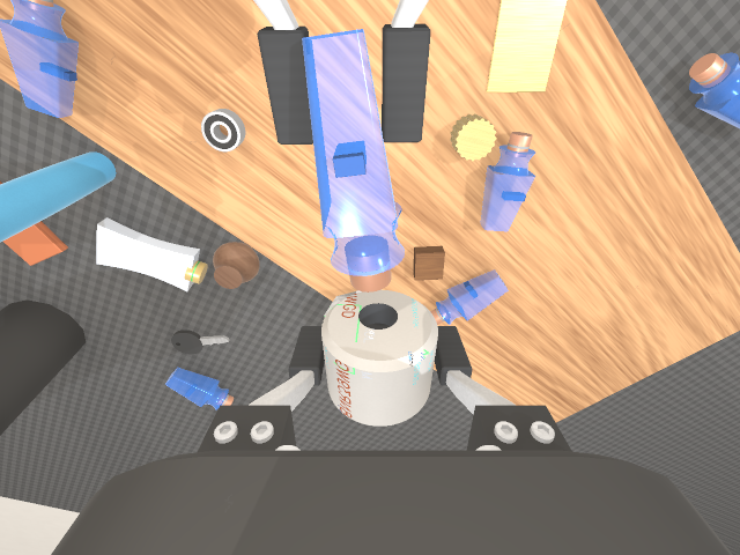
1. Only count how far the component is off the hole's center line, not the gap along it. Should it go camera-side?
Yes.
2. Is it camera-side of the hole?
No.
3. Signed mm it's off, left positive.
2.1 mm
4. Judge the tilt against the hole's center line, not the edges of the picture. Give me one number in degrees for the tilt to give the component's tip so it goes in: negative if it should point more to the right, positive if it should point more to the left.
+7°
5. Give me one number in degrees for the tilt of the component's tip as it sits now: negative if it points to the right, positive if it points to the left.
-7°
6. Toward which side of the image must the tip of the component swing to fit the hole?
Left
